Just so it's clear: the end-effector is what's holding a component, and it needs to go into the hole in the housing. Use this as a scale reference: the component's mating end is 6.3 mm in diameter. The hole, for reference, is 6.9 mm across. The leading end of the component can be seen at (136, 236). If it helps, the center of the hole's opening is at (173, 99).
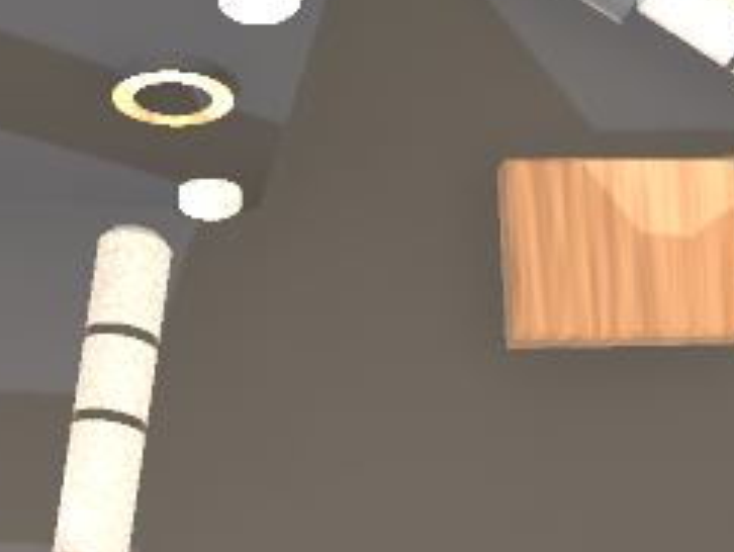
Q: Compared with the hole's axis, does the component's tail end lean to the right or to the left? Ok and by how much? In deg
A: Left, 7 deg
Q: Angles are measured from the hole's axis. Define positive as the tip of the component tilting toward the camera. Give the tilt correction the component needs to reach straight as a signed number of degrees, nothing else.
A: 3
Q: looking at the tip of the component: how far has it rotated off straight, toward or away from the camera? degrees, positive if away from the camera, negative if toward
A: +3°
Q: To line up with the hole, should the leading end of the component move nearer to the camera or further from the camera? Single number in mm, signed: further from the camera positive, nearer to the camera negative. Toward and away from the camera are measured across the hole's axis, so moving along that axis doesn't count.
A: 0
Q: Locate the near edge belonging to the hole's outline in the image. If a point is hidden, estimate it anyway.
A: (173, 81)
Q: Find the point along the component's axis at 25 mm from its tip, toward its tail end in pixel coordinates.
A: (96, 516)
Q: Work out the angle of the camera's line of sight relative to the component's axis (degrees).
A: 68 deg
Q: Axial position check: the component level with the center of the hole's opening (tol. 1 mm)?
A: No
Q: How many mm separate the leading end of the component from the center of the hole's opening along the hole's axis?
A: 12 mm
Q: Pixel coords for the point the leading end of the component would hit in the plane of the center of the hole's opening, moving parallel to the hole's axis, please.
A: (139, 98)
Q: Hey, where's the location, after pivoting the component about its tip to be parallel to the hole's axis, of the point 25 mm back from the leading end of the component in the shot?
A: (132, 522)
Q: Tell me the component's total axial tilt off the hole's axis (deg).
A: 8 deg
